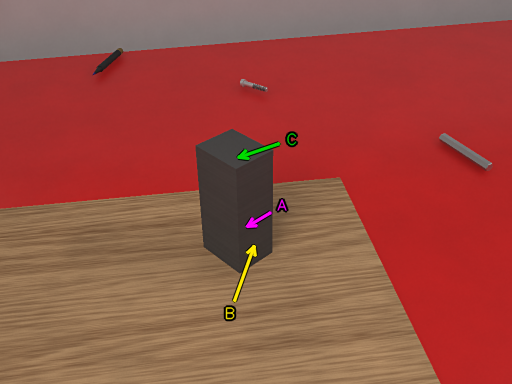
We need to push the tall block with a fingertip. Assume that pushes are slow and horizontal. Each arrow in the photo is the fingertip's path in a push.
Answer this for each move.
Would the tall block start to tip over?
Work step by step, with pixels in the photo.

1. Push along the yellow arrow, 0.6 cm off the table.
Center of mass: (236, 201)
Path: (234, 300) to (254, 246)
The push is 0.6 cm up, and the edge of the base is 2.5 cm past the center of mass.
Tipping takes table friction over about 4.2, and most tables have less.
Answer: No.
